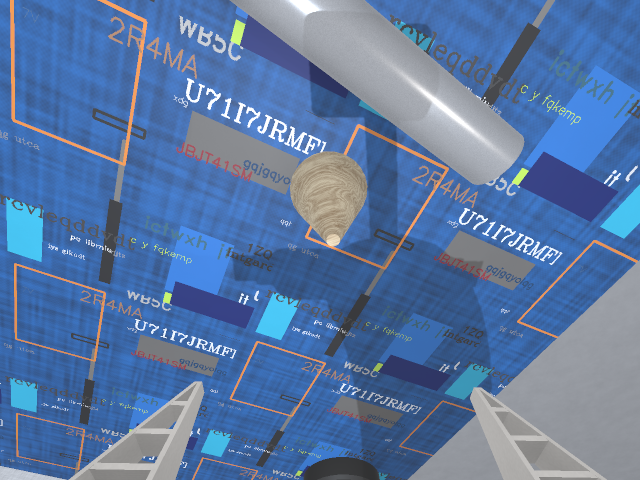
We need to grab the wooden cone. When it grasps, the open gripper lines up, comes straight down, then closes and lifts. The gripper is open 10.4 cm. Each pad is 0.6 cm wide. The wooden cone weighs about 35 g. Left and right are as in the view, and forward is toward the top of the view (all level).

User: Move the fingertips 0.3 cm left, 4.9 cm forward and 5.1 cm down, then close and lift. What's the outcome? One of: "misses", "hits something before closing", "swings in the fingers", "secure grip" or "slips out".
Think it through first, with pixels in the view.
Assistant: Open fingertips: [219, 219] and [438, 225]
Their height above the table: 6.1 cm
Way in: clear.
The fingers overlap it by 1.5 cm from their tips.
Width at the pads: 1.4 cm
Once gripped, the pads press on it about 15° from head-on.
Weight: about 35 g
Center of mass: [329, 201], 0.2 cm horizontally from the middle of where it's gripped
The pads can hold that.
Answer: secure grip

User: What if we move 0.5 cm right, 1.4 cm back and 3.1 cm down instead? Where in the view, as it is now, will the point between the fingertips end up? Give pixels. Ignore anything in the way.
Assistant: [344, 354]

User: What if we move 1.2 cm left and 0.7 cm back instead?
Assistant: [308, 401]
